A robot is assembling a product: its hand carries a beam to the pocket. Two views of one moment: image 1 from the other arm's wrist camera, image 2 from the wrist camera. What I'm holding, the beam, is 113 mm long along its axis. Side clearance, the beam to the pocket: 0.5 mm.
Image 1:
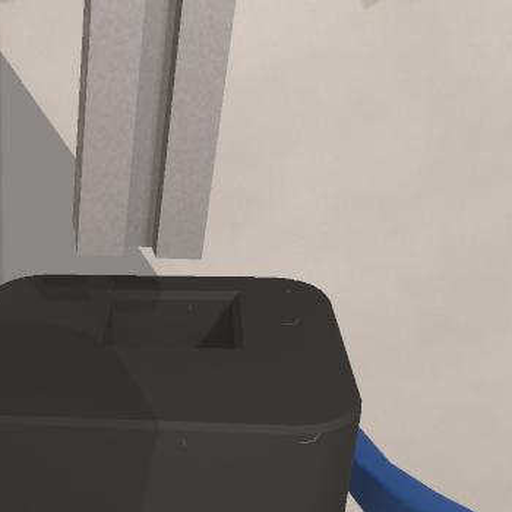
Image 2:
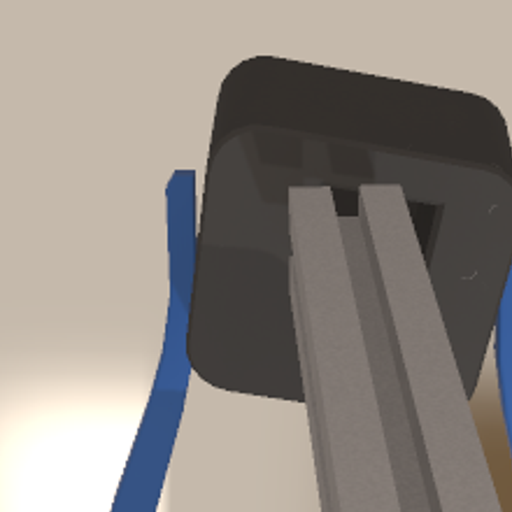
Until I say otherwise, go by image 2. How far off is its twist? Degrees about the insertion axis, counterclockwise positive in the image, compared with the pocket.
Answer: +10

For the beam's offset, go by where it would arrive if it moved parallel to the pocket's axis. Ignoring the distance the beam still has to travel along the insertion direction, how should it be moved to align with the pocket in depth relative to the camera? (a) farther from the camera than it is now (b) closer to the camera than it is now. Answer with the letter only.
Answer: a

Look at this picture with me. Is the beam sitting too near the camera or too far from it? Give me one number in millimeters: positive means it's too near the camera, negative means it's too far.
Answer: +5.9 mm

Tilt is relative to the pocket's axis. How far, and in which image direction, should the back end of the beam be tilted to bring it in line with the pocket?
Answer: 5° to the left

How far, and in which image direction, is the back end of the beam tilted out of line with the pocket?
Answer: 5° to the right
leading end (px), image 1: (133, 238)
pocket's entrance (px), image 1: (169, 316)
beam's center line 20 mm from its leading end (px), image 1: (148, 68)
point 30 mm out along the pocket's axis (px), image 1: (176, 59)
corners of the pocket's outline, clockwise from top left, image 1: (112, 292), (232, 293), (235, 345), (100, 342)
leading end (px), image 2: (343, 240)
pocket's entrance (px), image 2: (371, 251)
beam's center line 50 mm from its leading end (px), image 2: (386, 433)
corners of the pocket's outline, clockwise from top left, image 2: (326, 189), (437, 208), (412, 310), (307, 293)
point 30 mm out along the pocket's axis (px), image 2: (375, 358)
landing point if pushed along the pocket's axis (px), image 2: (343, 213)
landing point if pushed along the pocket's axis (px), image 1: (133, 301)

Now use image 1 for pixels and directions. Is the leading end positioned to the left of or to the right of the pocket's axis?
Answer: left

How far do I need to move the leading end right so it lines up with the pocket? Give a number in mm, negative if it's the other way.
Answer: 4.7
